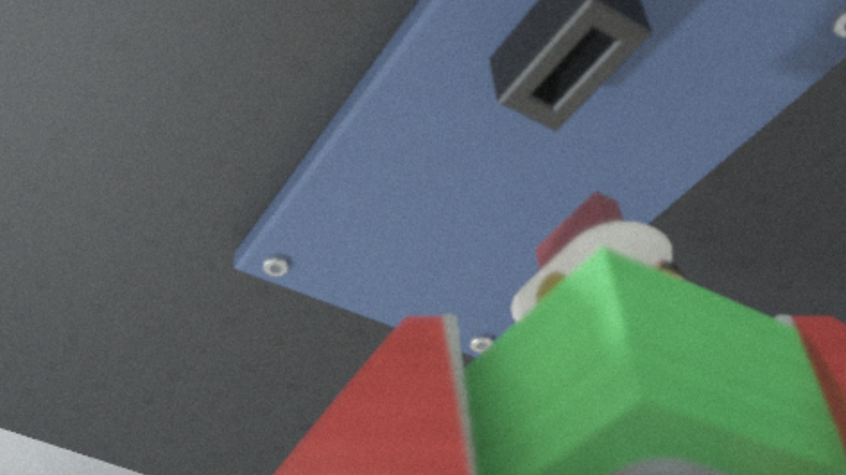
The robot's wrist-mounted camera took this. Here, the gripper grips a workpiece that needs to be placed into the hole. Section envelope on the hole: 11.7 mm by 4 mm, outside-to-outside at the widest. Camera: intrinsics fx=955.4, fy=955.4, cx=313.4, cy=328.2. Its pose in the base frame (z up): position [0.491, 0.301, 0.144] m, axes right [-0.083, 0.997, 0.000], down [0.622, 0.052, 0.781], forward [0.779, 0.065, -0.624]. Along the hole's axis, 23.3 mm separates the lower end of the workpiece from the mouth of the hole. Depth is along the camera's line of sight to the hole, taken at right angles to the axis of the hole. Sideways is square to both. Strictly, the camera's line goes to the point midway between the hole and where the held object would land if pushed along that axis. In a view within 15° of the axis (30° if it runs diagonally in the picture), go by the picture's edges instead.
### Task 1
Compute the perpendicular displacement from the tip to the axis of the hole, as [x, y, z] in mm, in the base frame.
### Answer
[-4.3, 2.5, 0.0]
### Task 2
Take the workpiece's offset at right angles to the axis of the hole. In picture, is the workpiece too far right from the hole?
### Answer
No
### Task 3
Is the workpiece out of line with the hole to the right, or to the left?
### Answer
left
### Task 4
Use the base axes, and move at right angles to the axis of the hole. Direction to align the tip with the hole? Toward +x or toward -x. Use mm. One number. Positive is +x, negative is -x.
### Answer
-4.3
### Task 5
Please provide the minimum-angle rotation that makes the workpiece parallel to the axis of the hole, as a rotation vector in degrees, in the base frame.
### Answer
[0, 0, 0]
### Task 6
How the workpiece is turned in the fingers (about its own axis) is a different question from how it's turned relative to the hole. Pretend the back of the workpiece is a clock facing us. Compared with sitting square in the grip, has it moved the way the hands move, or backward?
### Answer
It has moved the way the hands move, 28°.
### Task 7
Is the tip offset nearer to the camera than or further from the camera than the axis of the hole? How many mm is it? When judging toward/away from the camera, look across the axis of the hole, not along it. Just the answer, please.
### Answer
further, 2.7 mm
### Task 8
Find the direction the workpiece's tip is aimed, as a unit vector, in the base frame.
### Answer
[0.00, 0.00, -1.00]
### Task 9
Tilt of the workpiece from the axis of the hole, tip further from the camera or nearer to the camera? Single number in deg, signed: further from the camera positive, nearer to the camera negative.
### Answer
0
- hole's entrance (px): [572, 70]
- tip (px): [574, 224]
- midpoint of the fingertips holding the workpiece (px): [605, 339]
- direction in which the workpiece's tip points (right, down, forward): [0.00, -0.78, 0.62]
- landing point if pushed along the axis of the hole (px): [544, 96]
